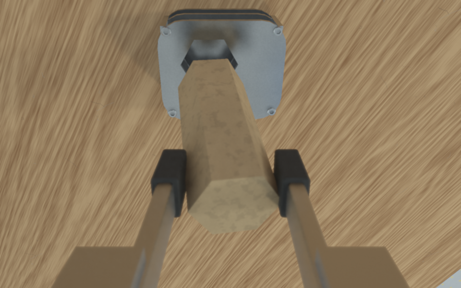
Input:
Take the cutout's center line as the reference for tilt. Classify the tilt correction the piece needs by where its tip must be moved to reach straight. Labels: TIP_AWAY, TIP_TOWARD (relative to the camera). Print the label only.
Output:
TIP_AWAY
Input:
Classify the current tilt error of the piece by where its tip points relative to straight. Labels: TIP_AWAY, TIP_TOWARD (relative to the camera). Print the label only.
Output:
TIP_TOWARD
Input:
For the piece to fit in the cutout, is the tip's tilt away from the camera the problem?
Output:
No
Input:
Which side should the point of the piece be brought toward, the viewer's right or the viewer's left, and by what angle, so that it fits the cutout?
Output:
The viewer's right, 4°
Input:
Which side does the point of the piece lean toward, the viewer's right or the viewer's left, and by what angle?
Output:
The viewer's left, 4°
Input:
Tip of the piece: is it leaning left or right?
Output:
Left.
